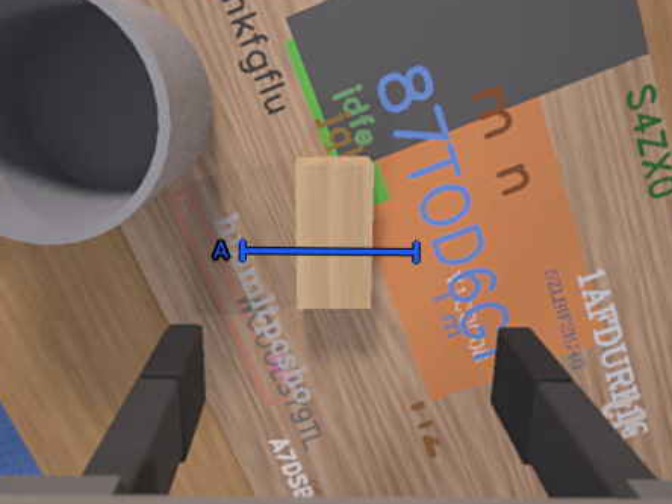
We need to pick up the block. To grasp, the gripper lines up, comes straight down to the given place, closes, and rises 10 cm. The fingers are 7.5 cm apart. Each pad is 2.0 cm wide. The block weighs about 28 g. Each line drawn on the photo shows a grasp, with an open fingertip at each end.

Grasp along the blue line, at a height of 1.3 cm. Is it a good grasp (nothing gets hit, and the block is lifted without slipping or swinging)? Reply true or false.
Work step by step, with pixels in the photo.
Open fingertips: [242, 250] and [416, 252]
Way in: clear.
The fingers overlap it by 1.2 cm from their tips.
Width at the pads: 3.0 cm
Once gripped, the pads press on it head-on.
Weight: about 28 g
Center of mass: [333, 231], 0.8 cm horizontally from the middle of where it's gripped
The pads can hold that.
Answer: true
